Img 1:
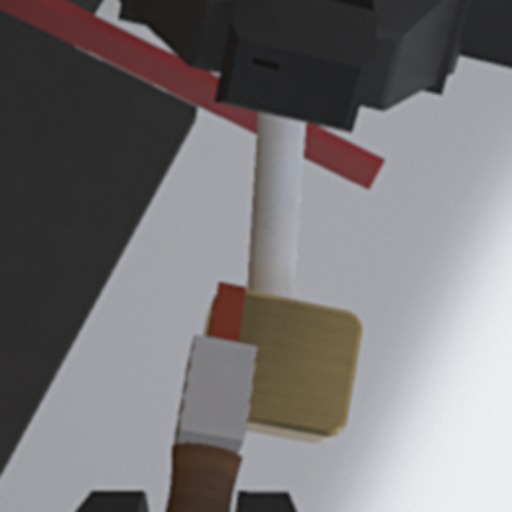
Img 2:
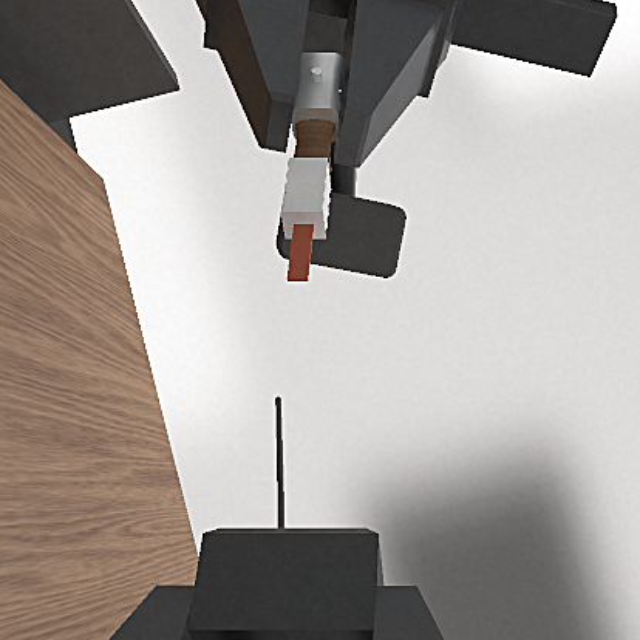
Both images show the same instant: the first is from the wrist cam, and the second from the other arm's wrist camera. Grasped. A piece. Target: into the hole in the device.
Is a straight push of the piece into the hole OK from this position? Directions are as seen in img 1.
Yes. It's lined up and straight, so slide it straight in.

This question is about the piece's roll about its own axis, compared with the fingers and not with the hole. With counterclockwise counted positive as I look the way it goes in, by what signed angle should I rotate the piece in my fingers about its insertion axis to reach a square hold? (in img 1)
14°

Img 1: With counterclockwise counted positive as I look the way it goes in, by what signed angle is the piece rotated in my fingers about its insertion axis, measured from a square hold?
-14°
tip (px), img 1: (232, 285)
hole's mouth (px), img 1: (265, 64)
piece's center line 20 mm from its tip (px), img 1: (215, 395)
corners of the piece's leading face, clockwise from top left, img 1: (218, 281), (246, 286), (245, 290), (217, 285)
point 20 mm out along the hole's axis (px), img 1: (255, 134)
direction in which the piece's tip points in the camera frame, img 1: [-0.01, -0.66, 0.75]
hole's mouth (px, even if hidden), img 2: (265, 557)
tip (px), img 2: (297, 280)
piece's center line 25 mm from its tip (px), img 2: (308, 184)
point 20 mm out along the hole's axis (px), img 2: (278, 443)
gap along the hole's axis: 55.1 mm
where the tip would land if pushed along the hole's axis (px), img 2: (264, 557)
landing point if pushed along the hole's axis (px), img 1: (264, 64)
